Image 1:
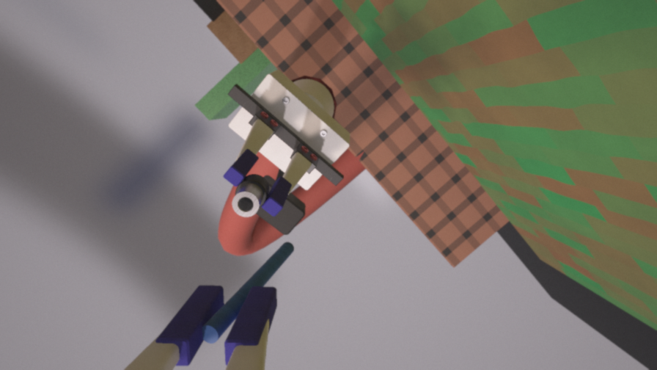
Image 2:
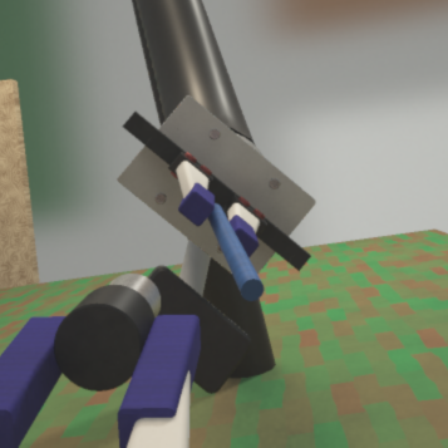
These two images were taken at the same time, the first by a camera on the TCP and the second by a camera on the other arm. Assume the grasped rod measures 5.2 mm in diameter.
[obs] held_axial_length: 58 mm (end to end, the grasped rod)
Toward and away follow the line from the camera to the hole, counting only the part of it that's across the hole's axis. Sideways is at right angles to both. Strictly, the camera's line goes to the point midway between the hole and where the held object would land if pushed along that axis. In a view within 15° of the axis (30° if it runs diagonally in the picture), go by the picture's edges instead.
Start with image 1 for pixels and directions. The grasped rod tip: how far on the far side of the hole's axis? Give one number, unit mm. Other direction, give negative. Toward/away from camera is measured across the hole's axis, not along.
7
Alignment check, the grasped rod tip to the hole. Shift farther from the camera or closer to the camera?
closer
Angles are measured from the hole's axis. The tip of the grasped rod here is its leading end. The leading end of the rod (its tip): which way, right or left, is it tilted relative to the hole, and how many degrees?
Right, 16.2°
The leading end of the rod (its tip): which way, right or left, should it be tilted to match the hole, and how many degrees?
Left, 16.2°
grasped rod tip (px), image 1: (288, 247)
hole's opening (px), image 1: (245, 204)
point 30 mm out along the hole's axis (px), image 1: (229, 233)
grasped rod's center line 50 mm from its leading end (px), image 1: (225, 316)
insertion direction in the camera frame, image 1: [-0.03, -0.29, 0.96]
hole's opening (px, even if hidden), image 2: (132, 301)
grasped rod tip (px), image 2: (252, 289)
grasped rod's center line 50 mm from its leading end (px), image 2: (217, 219)
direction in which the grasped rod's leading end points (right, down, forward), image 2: [0.23, 0.18, -0.96]
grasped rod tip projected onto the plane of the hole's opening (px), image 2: (249, 309)
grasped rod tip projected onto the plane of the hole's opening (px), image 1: (290, 234)
